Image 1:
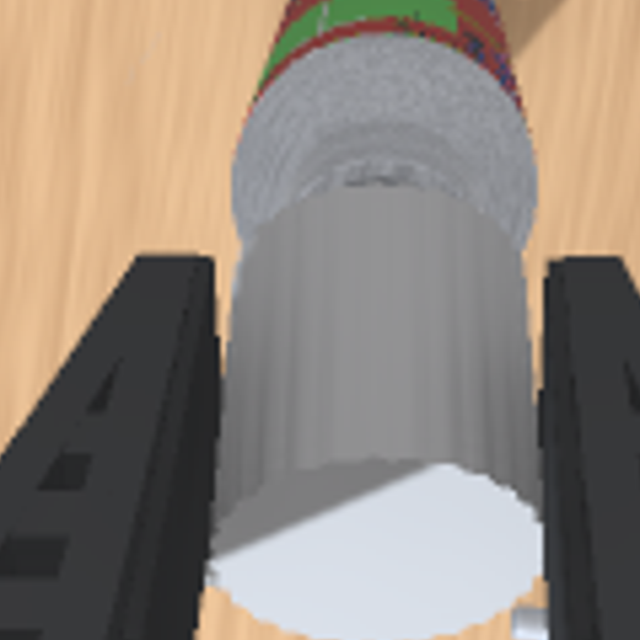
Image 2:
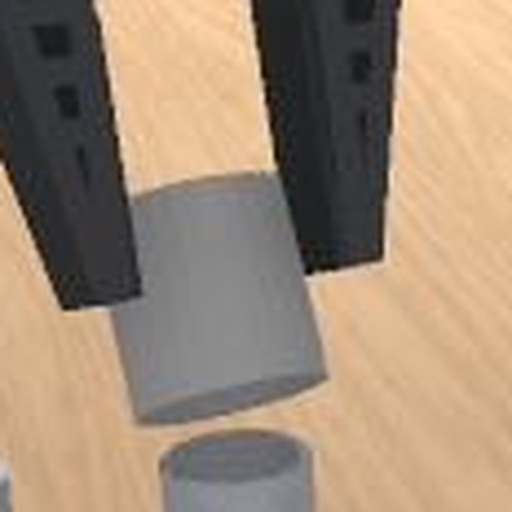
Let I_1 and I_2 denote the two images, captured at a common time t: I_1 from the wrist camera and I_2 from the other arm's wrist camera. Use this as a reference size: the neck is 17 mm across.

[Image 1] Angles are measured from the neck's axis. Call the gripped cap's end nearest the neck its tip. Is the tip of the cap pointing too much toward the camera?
Yes

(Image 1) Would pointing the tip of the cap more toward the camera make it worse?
Yes

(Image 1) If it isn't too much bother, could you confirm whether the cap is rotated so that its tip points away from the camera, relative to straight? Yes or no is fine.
No

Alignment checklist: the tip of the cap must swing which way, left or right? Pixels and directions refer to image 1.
right

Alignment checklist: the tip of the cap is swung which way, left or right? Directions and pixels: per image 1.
left

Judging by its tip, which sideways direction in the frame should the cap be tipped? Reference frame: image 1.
Right
